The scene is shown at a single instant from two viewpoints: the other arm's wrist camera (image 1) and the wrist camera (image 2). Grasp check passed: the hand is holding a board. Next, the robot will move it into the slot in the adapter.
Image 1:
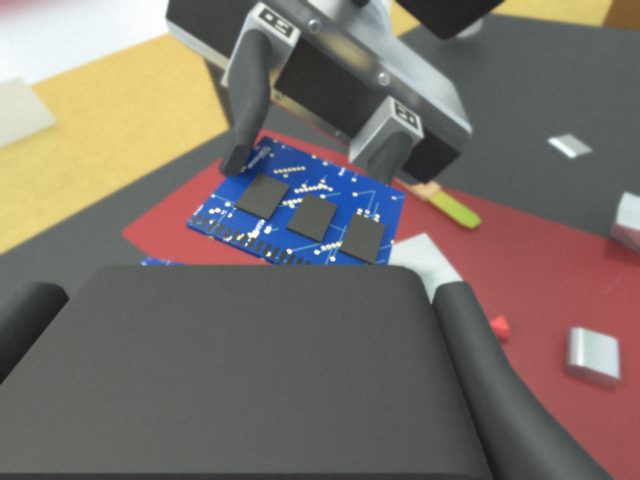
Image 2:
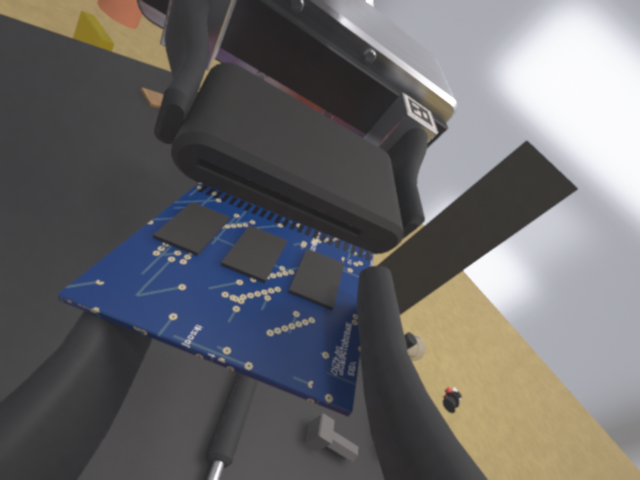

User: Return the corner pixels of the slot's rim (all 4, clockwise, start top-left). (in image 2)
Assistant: x=200, y=159, x=362, y=232, x=357, y=235, x=197, y=165

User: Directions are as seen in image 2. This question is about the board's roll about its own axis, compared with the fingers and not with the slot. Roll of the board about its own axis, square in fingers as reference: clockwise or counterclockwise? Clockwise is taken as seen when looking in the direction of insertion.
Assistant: clockwise

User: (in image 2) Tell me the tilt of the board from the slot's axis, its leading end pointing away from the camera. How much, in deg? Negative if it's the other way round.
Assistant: 16

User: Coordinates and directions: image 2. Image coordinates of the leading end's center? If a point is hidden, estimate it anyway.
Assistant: x=286, y=220

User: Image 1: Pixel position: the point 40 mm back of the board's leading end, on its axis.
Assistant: x=331, y=169

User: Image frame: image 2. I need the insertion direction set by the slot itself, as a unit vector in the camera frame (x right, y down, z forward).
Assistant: [0.02, -0.78, 0.63]

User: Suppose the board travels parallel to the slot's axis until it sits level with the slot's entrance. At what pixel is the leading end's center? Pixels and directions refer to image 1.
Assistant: x=276, y=286

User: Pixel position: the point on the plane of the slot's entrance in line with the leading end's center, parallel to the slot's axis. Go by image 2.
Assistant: x=288, y=202

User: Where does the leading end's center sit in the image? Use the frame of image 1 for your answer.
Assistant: x=279, y=265

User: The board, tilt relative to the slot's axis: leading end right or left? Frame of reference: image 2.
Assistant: right

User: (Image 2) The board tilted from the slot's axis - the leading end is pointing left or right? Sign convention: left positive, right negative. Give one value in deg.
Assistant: -13

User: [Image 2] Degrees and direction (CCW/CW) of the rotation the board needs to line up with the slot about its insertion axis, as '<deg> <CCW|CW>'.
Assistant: 15 CW

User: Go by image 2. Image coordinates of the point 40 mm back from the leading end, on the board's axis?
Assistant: x=212, y=344

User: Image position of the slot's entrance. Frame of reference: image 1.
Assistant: x=277, y=286

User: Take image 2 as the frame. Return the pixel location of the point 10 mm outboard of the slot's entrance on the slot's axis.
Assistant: x=284, y=230

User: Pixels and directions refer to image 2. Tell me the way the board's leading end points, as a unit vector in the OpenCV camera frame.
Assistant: [0.21, -0.53, 0.82]

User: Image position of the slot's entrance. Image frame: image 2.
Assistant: x=288, y=202
